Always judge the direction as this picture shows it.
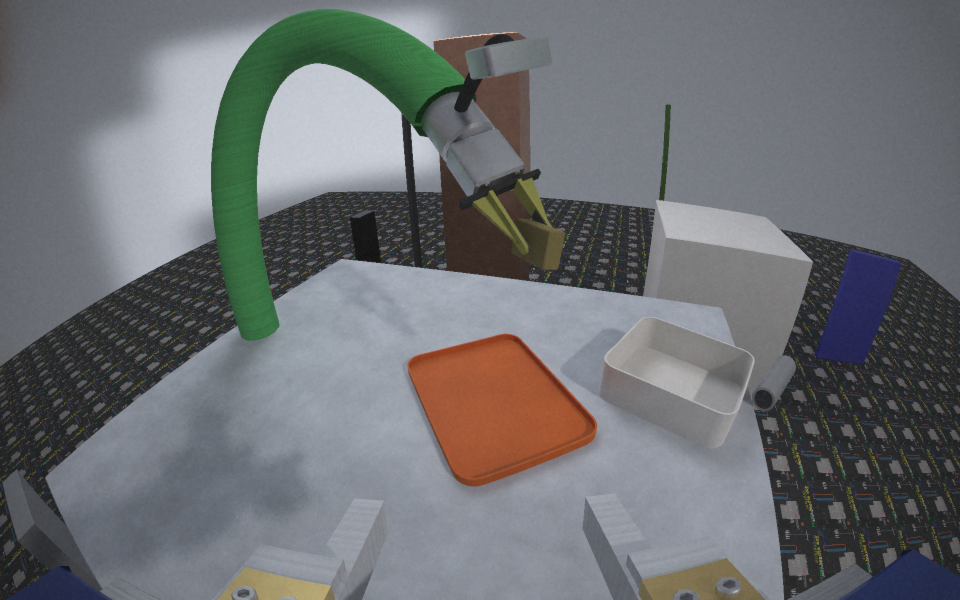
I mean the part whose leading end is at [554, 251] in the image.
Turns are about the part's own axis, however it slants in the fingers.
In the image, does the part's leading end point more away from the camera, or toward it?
toward
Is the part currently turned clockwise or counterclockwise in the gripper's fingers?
clockwise
